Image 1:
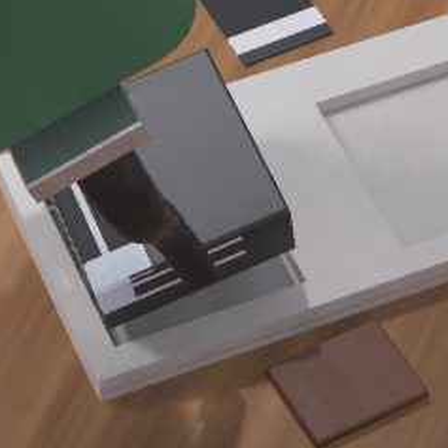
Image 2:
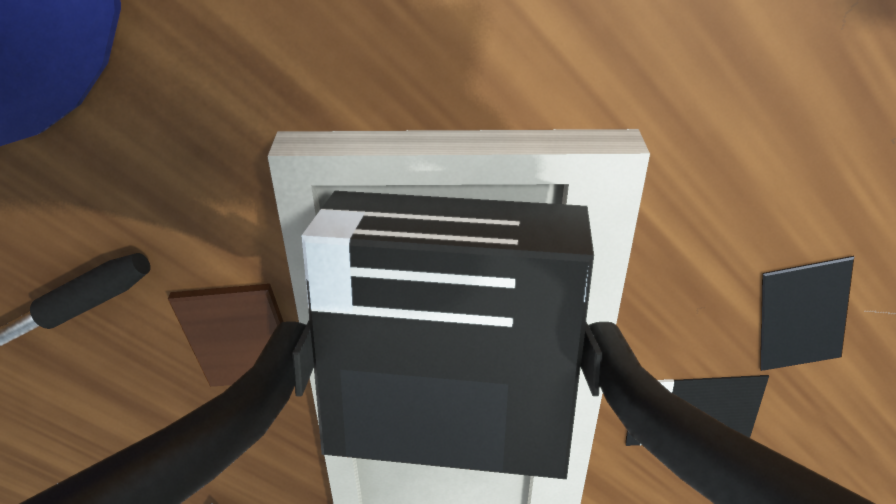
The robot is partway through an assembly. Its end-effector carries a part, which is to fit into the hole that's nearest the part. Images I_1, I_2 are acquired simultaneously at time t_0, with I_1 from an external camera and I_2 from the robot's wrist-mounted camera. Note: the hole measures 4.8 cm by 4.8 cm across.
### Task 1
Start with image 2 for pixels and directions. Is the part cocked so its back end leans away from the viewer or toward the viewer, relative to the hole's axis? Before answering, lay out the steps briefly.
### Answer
Leading end at [456, 304]
20 mm back along its center line: [443, 364]
If it were straight, that would be at [458, 381]
The difference has a component of 15.1 px toward the viewer
At about 3.9 px/mm, that's 15.1 / 3.9 = 3.9 mm
Its back end leans asin(3.9 / 20) = 11° that way, so its leading end points away from the viewer
=> toward
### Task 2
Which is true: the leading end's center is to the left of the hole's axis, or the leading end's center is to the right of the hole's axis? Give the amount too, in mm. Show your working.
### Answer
Leading end at [456, 304], hole at [441, 282]
Gap along the axis ≈ 7.4 mm
Pushed straight in, it lands at [456, 280]
Its miss has a component of 14.7 px to the right
Scale that way ≈ 4.83 px/mm
Offset = 14.7 / 4.83 = 3.0 mm
=> 3.0 mm right
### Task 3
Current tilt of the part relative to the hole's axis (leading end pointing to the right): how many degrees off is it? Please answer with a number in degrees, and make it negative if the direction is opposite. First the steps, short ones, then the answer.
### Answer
Leading end at [456, 304]
20 mm back along its center line: [443, 364]
If it were straight, that would be at [458, 381]
The difference has a component of 14.6 px to the left
At about 5.73 px/mm, that's 14.6 / 5.73 = 2.5 mm
Its back end leans asin(2.5 / 20) = 7° that way, so its leading end points to the right
=> 7
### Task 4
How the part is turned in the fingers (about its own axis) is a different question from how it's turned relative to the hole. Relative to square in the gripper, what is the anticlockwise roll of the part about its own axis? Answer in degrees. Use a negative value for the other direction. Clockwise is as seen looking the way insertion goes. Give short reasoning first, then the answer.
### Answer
Across its leading end, its midline runs from [346, 296] to [570, 313]
Square in the fingers, that would run from [346, 297] to [570, 312]
So it's rolled about 1° clockwise
=> -1
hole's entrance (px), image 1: [170, 235]
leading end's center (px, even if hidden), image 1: [163, 208]
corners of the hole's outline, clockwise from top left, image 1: [39, 191], [223, 132], [306, 281], [114, 347]
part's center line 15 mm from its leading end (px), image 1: [156, 179]
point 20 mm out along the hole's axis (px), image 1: [172, 183]
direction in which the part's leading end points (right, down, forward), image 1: [0.13, 0.41, 0.90]
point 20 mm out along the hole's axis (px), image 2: [441, 353]
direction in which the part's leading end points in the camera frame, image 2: [0.13, -0.45, 0.89]
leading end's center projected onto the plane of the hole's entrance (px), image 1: [163, 227]
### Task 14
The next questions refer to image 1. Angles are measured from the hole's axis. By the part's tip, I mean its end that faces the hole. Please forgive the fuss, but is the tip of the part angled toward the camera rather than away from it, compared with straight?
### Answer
No
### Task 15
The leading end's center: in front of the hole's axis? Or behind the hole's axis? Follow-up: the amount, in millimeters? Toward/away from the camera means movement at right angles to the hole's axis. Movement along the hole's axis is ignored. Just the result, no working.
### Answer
2.6 mm behind
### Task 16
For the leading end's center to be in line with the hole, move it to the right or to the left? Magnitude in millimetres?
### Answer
1.8 mm right
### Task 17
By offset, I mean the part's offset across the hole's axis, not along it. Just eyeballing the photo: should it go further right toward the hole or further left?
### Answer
It should go further right.
